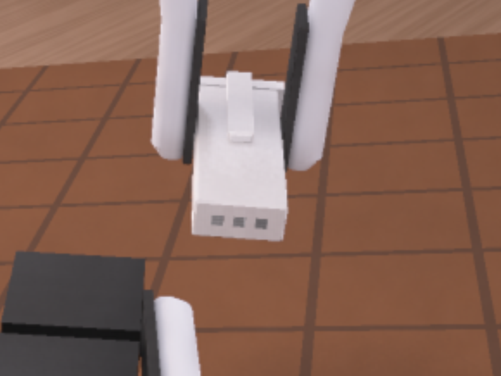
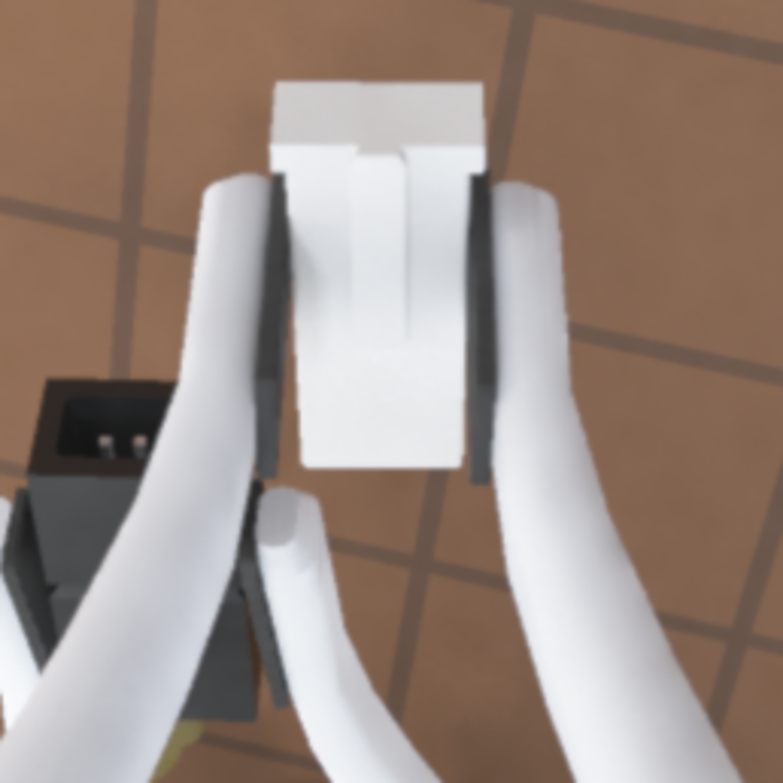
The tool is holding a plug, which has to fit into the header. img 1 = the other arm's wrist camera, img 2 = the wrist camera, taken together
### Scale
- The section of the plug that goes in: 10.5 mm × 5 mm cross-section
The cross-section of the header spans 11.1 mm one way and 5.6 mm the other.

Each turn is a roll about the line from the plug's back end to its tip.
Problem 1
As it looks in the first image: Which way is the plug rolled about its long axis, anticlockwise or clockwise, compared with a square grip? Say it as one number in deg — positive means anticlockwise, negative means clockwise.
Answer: 0
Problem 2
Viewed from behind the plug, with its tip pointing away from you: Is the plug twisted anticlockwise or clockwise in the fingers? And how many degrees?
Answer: 0°
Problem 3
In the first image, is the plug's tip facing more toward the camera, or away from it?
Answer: toward
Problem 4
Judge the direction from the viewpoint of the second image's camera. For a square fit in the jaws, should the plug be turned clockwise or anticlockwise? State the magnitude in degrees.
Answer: 0°
